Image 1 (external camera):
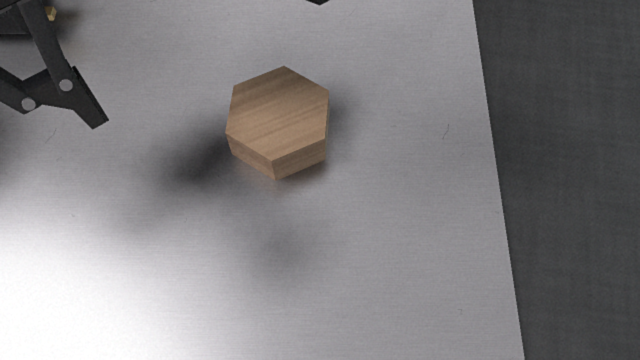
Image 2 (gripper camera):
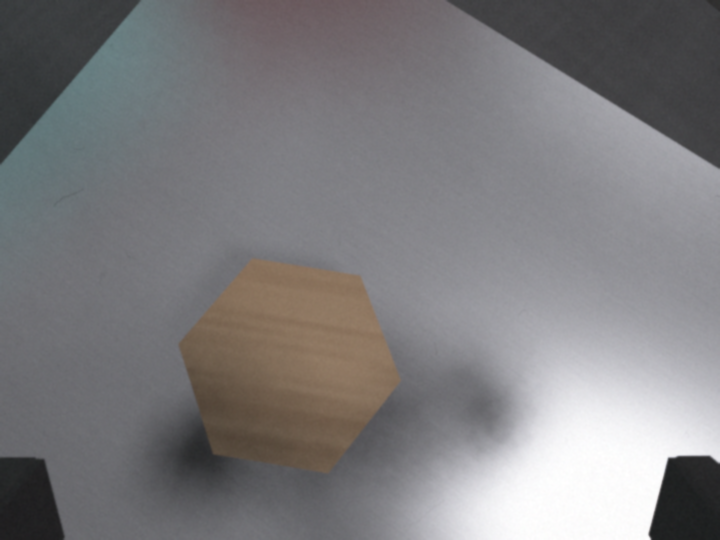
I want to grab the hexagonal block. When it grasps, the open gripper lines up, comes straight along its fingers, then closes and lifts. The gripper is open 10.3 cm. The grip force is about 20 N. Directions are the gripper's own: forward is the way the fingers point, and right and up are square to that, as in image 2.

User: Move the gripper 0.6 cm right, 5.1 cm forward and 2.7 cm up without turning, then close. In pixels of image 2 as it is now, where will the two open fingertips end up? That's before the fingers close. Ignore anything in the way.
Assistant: (170, 252) and (590, 252)

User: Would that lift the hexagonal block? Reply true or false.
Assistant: false
